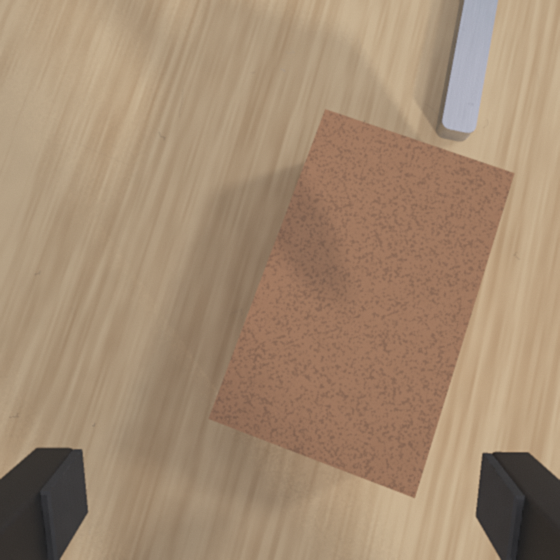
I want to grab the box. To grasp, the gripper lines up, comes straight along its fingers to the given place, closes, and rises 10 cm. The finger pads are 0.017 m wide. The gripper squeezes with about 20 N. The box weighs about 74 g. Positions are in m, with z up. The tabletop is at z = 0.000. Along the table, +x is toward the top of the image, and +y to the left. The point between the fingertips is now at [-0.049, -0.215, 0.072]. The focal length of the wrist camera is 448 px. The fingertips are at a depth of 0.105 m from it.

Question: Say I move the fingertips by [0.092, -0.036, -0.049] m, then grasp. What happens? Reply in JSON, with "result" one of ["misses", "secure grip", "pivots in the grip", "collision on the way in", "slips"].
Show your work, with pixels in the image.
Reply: Open fingertips: [253, 182] and [501, 183]
Their height above the table: 0.023 m
Way in: clear.
The fingers overlap it by 0.022 m from their tips.
Width at the pads: 0.072 m
Once gripped, the pads press on it about 10° from head-on.
Weight: about 74 g
Center of mass: [356, 297]
The pads can hold that.
Answer: {"result": "secure grip"}
